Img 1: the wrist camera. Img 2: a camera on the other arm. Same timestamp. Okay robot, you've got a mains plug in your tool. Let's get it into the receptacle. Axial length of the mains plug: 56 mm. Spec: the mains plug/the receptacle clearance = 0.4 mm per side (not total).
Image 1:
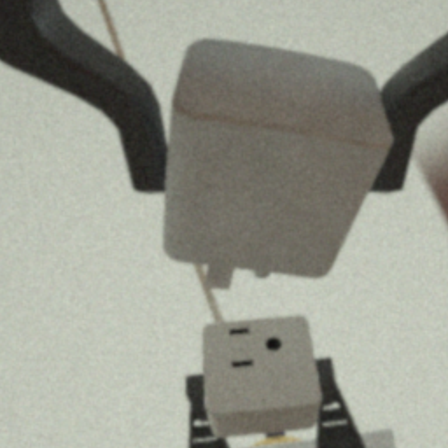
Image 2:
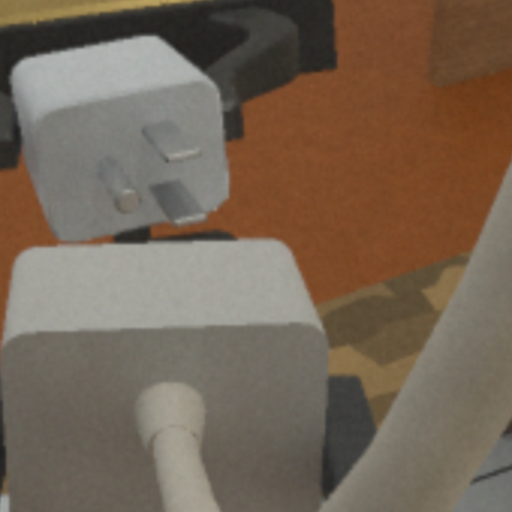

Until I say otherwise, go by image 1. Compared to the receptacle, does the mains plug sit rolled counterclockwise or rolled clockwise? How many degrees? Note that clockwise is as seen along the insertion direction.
6.2° clockwise
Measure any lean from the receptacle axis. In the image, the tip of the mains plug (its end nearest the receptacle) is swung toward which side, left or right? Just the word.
left
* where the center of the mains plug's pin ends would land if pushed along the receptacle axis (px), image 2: (184, 335)
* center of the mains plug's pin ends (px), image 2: (160, 195)
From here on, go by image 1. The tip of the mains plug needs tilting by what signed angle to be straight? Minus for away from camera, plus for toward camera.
+2.3°
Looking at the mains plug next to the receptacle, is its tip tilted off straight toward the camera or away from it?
Its tip is tilted off away from the camera.
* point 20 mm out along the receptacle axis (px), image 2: (147, 244)
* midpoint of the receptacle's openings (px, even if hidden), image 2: (157, 316)
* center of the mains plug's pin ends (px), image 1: (238, 269)
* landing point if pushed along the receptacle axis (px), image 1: (245, 354)
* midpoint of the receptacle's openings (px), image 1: (256, 345)
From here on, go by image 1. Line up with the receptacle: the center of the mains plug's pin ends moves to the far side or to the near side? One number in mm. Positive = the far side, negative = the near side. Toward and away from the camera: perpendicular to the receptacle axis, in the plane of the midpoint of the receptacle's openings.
3.2
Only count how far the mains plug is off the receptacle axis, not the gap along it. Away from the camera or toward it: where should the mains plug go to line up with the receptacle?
Away from it
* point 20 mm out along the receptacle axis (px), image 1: (254, 311)
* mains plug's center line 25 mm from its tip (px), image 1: (254, 201)
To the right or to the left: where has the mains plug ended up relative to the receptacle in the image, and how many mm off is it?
To the left, 3.6 mm
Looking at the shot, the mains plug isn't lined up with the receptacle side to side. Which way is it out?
Left
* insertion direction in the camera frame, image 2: [0.03, 0.30, -0.95]
